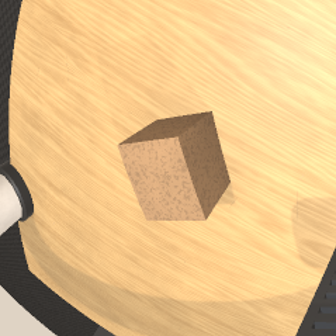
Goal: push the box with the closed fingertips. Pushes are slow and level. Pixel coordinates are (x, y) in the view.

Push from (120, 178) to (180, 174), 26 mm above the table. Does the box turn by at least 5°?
Yes.
